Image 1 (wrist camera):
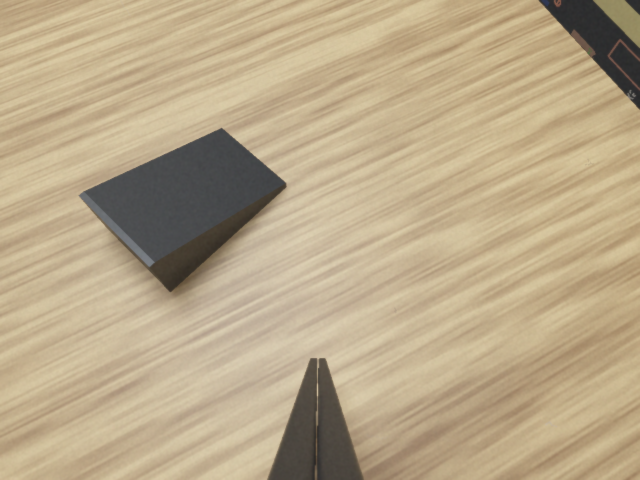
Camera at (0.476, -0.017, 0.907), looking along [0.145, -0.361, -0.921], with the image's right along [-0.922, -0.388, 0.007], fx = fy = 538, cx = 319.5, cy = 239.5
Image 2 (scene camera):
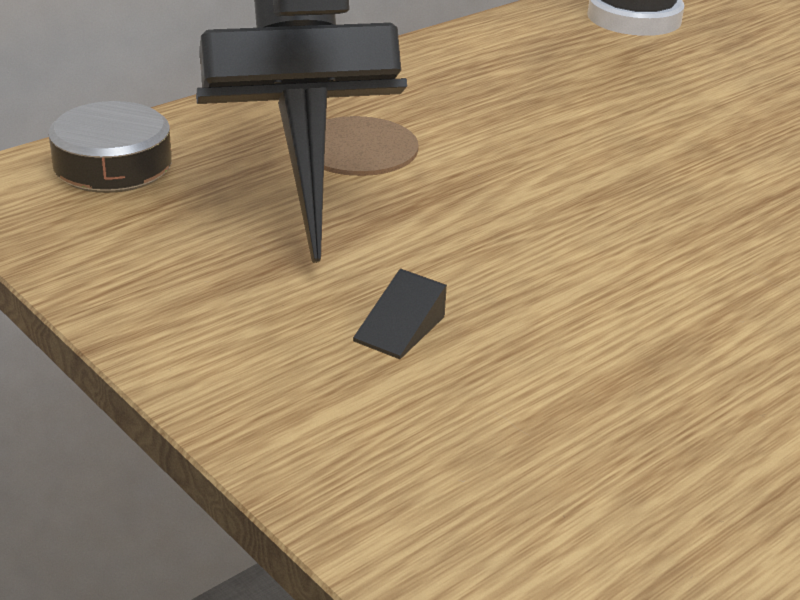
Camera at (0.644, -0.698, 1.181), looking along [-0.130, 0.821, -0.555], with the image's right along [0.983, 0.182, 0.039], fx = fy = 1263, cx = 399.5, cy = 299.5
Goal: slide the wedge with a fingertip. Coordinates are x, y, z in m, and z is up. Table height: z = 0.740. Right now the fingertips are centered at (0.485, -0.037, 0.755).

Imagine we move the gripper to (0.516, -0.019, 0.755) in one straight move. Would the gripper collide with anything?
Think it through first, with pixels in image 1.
Path of the gripper's tip: (317, 380) to (186, 395)
Height above the table: 0.015 m to 0.015 m
Nothing is in the way.
Answer: No

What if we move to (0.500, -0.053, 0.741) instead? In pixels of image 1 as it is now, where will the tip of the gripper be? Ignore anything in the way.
(293, 321)

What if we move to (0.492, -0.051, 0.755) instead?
(314, 325)
